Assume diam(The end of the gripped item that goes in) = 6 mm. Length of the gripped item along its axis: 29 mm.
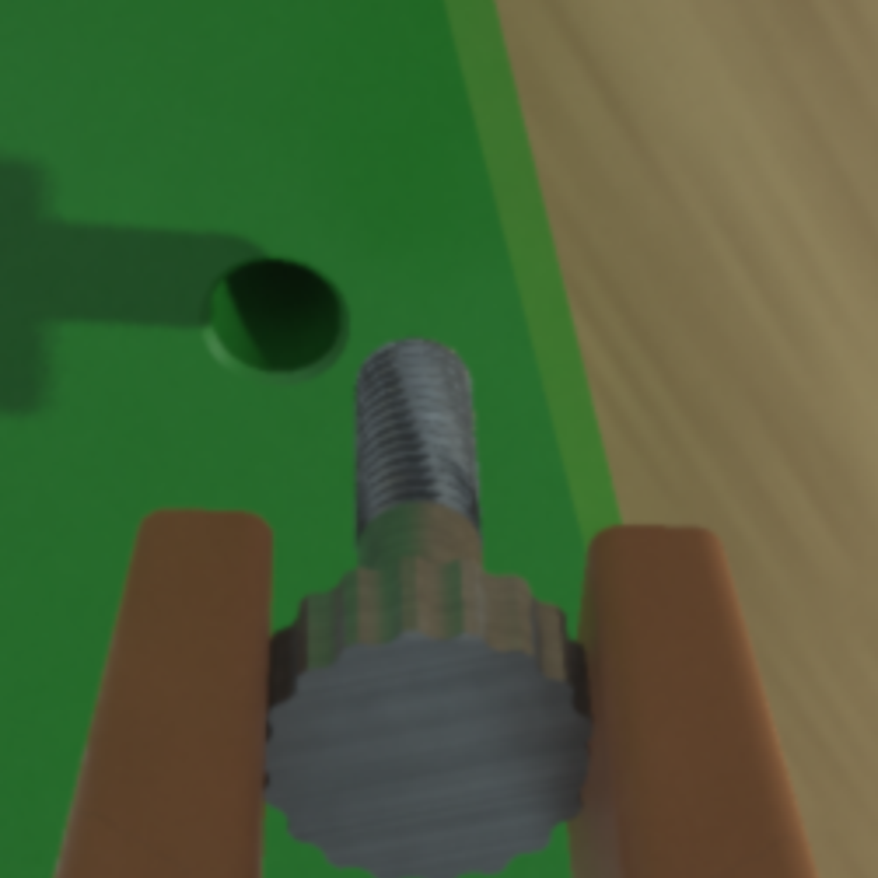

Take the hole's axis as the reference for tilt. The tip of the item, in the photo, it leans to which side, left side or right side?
left
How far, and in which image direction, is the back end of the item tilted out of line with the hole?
3.7° to the right
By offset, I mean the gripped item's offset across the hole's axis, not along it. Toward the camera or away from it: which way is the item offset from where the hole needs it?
Toward
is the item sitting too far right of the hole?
yes
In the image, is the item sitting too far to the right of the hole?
Yes
